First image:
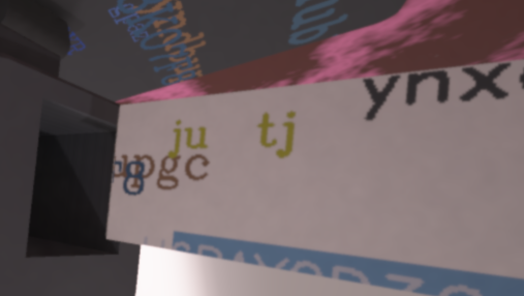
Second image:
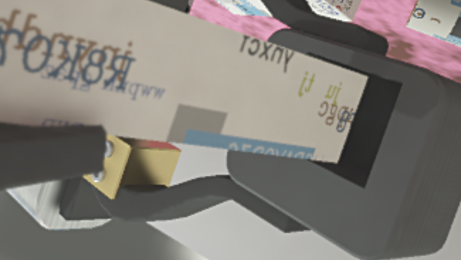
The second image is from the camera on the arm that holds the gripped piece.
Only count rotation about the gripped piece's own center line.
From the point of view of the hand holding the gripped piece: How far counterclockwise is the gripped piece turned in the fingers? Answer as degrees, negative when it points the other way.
-10
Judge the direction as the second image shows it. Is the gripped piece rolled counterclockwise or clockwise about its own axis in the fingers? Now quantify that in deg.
10° clockwise
